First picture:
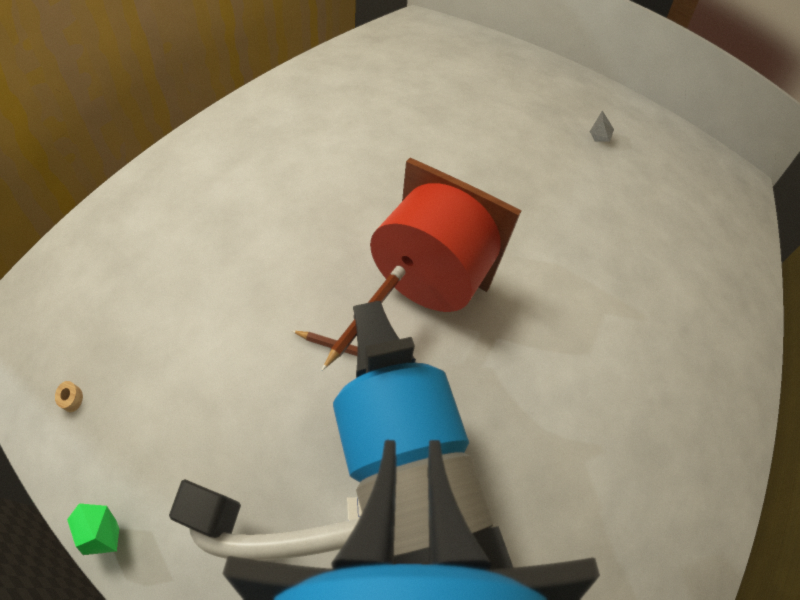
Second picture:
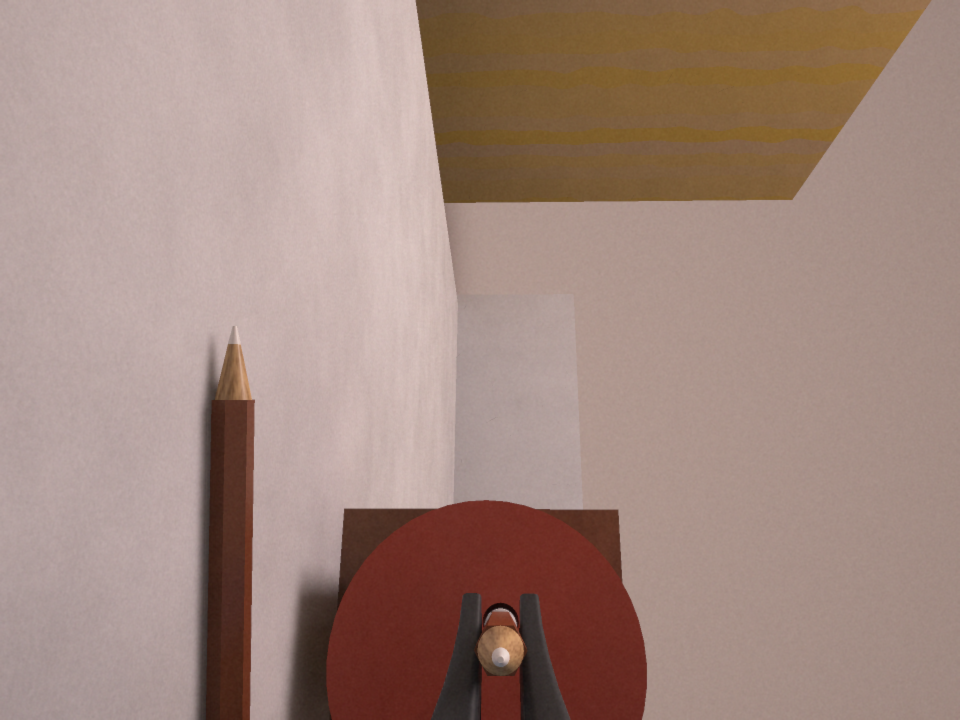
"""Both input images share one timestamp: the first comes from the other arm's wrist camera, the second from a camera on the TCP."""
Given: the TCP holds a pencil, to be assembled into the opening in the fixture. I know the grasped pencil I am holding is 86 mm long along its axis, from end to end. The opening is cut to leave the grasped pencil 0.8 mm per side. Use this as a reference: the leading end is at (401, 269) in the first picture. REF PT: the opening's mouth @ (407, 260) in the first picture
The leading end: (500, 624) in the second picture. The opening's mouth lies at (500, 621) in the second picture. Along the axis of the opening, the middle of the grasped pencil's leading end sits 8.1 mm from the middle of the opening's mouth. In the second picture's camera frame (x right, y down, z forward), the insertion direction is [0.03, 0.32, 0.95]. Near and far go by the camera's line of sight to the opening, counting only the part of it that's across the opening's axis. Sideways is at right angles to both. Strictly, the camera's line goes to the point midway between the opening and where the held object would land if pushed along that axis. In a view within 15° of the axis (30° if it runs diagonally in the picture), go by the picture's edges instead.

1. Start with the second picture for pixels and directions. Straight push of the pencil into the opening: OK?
Yes. It's lined up and straight, so slide it straight in.
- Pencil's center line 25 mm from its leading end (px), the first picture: (380, 295)
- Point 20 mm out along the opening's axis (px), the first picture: (391, 281)
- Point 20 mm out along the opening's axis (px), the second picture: (500, 625)
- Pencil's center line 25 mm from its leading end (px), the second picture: (500, 630)
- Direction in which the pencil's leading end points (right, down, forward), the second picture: [0.03, 0.32, 0.95]
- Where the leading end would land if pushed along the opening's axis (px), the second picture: (500, 623)
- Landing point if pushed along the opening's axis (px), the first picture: (407, 261)

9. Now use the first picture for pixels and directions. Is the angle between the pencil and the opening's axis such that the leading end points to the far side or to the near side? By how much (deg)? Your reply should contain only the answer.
0°
